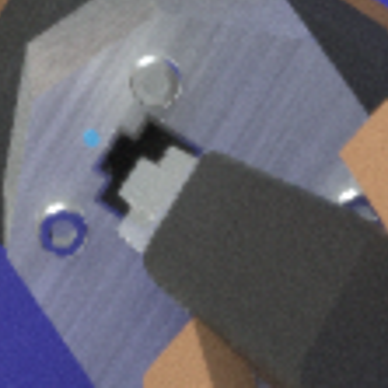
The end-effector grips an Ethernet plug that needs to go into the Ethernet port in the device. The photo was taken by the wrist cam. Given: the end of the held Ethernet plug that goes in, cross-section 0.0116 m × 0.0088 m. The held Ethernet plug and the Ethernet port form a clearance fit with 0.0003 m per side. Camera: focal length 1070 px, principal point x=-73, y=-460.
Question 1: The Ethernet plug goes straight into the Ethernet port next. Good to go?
No. Swing the Ethernet plug's rear end 16° to the left and 15° away from the viewer, pivoting on its leading end. Turn it 9° anticlockwise, as seen from its rear end. Shift the Ethernet plug 1 mm to the left and 1 mm away from the viewer. Then slide it straight in.

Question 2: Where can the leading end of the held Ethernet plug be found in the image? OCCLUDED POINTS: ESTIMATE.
x=164, y=207

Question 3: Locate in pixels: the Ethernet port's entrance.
x=147, y=174

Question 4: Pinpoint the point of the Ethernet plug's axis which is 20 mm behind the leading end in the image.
x=233, y=251

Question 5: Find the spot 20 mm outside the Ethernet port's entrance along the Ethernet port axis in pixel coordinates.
x=175, y=275

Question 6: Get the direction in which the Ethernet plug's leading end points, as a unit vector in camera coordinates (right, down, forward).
[-0.15, 0.35, 0.93]

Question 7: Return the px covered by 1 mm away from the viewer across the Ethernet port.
7.9

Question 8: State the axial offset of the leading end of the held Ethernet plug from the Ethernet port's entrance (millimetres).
9

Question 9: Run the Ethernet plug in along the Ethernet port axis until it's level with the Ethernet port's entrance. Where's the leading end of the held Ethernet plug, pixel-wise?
x=153, y=167
